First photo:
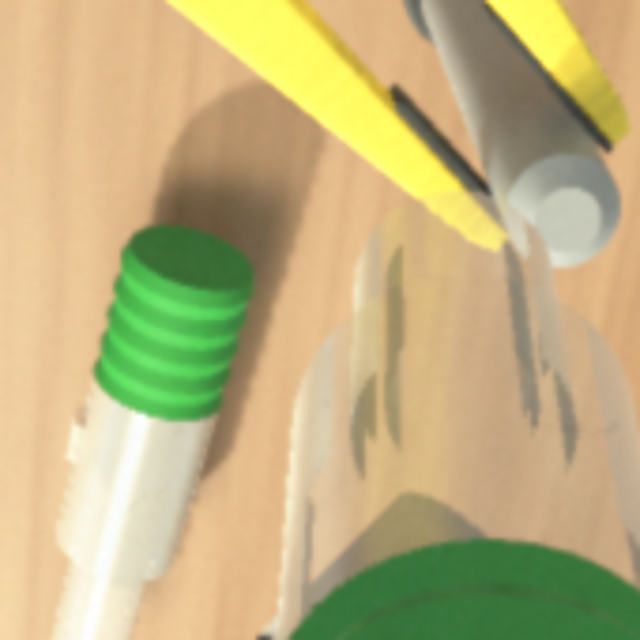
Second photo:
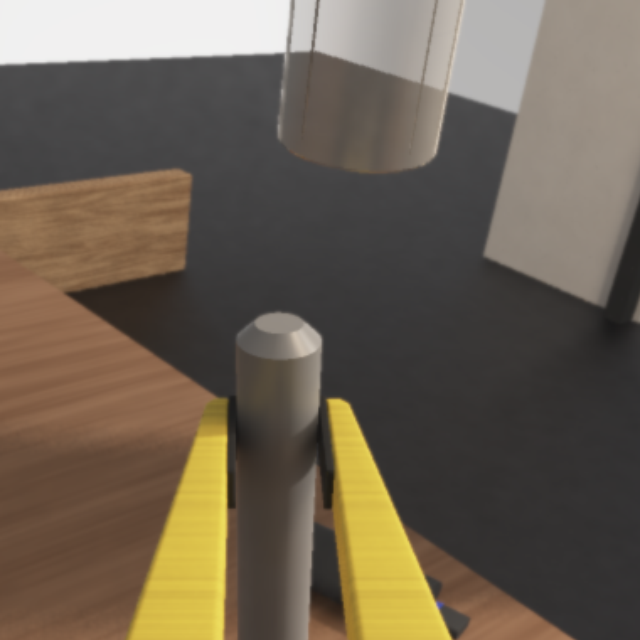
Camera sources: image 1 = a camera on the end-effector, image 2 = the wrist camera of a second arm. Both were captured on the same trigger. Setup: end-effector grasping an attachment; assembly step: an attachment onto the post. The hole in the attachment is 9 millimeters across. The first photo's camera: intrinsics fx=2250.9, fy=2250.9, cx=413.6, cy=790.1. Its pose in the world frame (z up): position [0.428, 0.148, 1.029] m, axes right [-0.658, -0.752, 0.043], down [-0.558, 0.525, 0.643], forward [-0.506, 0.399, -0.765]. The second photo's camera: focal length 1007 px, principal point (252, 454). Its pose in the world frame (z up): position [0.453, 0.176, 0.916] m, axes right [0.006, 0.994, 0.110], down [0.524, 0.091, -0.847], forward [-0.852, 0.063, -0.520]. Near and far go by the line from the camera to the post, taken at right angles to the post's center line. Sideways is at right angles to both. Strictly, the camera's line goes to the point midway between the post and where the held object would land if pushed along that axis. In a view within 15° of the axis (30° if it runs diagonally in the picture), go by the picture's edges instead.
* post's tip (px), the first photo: (567, 220)
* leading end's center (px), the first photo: (454, 285)
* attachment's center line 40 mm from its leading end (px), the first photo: (473, 597)
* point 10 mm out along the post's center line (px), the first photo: (591, 273)
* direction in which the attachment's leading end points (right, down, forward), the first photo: [-0.01, -0.58, 0.82]
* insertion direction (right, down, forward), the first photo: [-0.11, -0.58, 0.81]
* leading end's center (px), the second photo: (356, 144)
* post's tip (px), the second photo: (279, 323)
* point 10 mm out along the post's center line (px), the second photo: (281, 228)
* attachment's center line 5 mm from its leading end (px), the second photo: (365, 82)
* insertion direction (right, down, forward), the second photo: [-0.01, 0.84, 0.54]
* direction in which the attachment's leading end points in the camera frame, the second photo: [-0.08, 0.80, 0.59]
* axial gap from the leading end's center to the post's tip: 20.9 mm
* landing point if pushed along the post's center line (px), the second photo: (342, 371)
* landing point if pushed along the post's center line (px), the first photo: (418, 172)
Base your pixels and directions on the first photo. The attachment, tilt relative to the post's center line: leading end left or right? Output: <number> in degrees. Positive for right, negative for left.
5
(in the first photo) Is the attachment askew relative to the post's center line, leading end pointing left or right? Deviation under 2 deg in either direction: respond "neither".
right
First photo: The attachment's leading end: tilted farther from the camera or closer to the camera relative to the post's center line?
farther
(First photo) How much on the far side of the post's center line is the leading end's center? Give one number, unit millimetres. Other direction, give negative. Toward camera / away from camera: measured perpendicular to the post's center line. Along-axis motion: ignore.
-7.9
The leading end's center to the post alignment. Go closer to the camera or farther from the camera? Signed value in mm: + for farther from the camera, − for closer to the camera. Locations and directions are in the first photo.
7.9
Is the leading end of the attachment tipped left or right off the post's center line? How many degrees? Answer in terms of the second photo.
left, 5 deg
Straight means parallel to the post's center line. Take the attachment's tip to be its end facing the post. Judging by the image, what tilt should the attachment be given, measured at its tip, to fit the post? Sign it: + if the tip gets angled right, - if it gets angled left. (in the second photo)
5°
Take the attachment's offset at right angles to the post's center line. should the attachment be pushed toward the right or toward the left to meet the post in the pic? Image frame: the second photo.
toward the left
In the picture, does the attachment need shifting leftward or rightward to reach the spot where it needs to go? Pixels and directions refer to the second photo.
It needs shifting leftward.
